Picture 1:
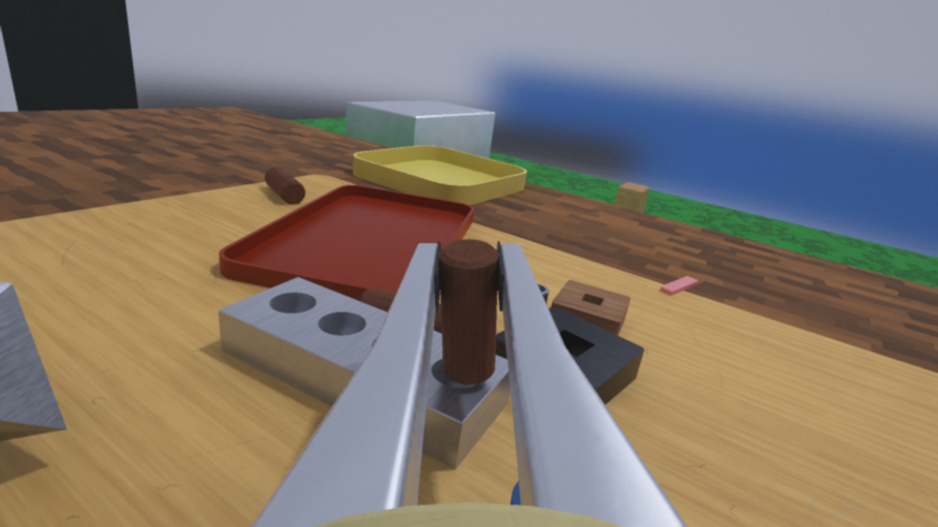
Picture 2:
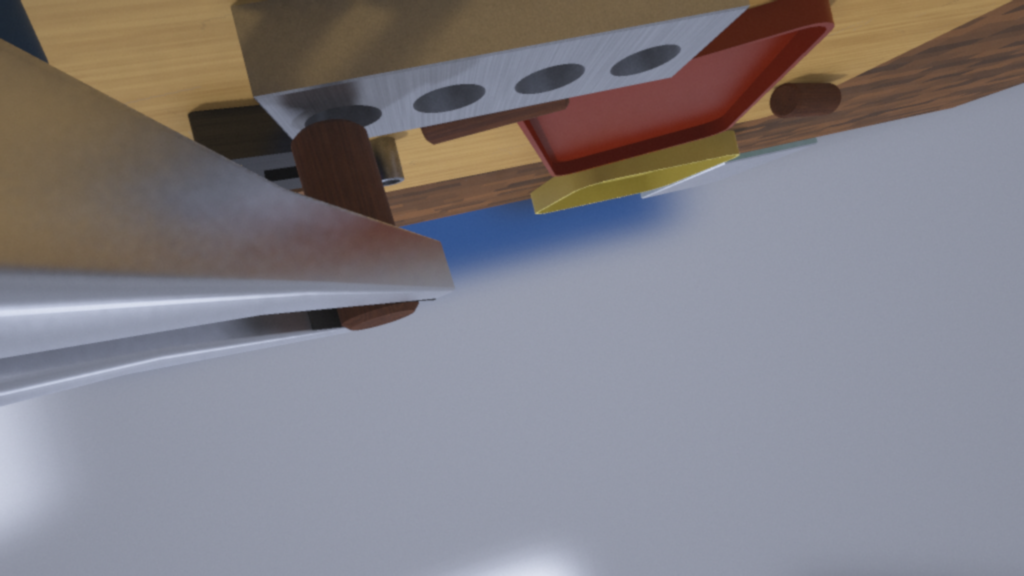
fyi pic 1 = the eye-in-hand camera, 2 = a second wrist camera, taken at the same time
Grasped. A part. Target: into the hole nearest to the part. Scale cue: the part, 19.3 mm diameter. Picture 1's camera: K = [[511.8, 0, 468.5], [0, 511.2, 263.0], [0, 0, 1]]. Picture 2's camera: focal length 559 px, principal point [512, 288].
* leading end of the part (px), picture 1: [469, 369]
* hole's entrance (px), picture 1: [457, 371]
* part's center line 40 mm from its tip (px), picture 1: [469, 276]
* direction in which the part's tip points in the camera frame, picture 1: [0.00, 0.87, 0.48]
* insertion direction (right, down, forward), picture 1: [-0.12, 0.92, 0.38]
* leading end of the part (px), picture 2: [328, 135]
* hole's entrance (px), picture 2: [344, 119]
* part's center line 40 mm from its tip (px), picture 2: [371, 282]
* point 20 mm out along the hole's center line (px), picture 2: [362, 195]
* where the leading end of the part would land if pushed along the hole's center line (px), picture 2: [325, 122]
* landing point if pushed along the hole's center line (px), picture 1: [467, 377]
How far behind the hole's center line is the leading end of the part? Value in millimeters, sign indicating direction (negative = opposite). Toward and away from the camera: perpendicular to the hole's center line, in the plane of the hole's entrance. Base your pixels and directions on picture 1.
-2
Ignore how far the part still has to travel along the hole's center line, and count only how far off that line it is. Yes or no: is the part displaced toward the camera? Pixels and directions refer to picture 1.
Yes
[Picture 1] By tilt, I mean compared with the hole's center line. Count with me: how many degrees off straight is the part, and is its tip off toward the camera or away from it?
6.9 degrees, away from the camera.
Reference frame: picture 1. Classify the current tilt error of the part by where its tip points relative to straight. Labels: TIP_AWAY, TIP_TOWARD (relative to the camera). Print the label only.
TIP_AWAY
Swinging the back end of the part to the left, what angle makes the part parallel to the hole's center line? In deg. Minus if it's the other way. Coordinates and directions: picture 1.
-6.6
